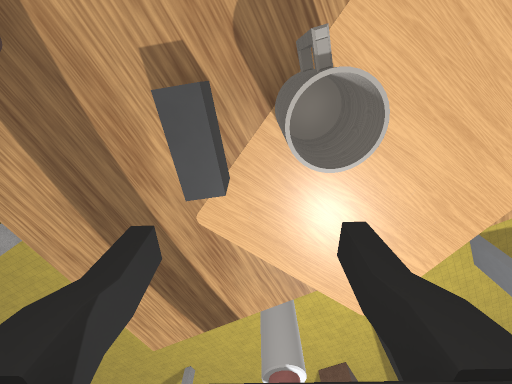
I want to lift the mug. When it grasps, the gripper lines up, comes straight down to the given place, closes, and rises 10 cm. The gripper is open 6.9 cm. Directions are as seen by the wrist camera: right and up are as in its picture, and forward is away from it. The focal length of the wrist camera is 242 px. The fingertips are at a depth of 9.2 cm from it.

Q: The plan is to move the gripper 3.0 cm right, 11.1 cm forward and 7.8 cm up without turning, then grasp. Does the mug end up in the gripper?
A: Yes.

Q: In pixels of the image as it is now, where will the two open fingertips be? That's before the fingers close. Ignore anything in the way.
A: (246, 123) and (328, 121)

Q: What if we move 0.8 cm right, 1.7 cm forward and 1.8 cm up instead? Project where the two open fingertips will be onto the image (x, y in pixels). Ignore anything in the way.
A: (192, 195) and (344, 192)

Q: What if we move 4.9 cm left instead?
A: (29, 243) and (210, 239)

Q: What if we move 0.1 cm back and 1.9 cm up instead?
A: (157, 192) and (340, 189)

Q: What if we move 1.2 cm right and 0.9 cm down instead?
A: (189, 265) and (370, 262)

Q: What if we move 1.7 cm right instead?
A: (201, 243) and (382, 239)

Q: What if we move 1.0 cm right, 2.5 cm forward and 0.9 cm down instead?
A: (198, 249) and (341, 247)

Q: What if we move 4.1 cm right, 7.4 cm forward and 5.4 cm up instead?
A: (261, 142) and (361, 140)

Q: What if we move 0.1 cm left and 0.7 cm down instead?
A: (156, 261) and (336, 258)
